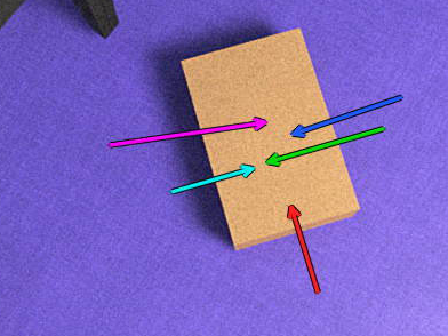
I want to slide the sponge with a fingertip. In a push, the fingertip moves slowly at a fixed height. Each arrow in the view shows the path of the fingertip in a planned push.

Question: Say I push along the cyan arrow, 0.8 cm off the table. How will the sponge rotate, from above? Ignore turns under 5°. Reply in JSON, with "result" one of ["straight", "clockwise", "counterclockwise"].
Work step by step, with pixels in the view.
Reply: The push goes from (172, 191) to (252, 168).
In the view, it goes mostly right.
The center of mass is at (267, 139).
The push's line passes below the center of mass.
Pushing right, below the center of mass, turns it counterclockwise.
Answer: {"result": "counterclockwise"}
